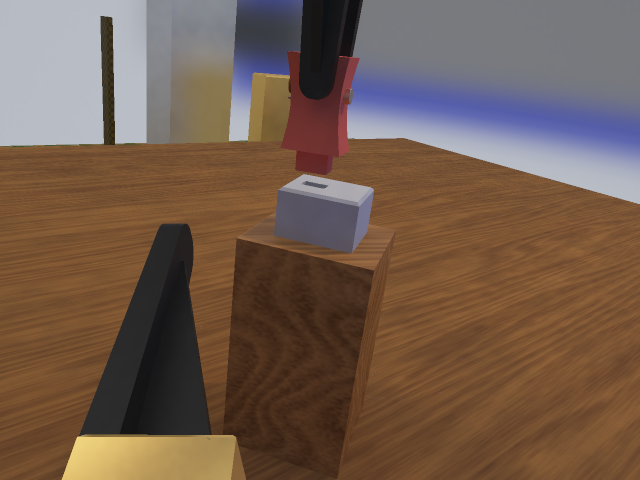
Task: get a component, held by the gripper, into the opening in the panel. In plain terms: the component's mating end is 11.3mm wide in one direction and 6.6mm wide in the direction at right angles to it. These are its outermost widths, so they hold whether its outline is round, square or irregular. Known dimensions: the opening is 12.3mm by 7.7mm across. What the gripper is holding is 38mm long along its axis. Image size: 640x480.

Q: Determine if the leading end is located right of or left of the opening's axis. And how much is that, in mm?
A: Left, 1.2 mm
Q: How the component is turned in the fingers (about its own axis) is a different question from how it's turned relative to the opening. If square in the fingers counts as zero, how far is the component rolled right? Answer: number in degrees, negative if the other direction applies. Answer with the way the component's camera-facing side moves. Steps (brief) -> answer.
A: Across its leading end, its midline runs from (299, 168) to (328, 173)
Square in the fingers, that would run from (299, 168) to (328, 173)
So it's rolled about 0°
Final answer: 0
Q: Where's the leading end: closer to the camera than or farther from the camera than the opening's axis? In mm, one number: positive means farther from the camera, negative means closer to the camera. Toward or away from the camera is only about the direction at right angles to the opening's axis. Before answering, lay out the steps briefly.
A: Leading end at (313, 170), opening at (314, 184)
Gap along the axis ≈ 24.8 mm
Pushed straight in, it lands at (305, 237)
Its miss has a component of 51.7 px closer to the camera
Scale that way ≈ 0.68 px/mm
Offset = 51.7 / 0.68 = 76.0 mm
Final answer: -76.0
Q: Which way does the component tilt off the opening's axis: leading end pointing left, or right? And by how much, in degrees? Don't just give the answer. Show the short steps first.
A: Leading end at (313, 170)
20 mm back along its center line: (318, 112)
If it were straight, that would be at (320, 112)
The difference has a component of 1.7 px left
At about 3.0 px/mm, that's 1.7 / 3.0 = 0.6 mm
Its back end leans asin(0.6 / 20) = 2° that way, so its leading end points right
Final answer: Right, 2 deg
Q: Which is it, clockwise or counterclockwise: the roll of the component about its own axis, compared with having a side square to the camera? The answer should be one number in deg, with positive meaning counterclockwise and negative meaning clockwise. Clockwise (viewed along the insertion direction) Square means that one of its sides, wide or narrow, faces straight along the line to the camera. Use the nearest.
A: -17
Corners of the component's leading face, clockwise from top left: (295, 170), (301, 166), (330, 171), (325, 175)
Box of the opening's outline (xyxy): [300, 180, 328, 188]
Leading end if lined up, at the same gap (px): (320, 135)
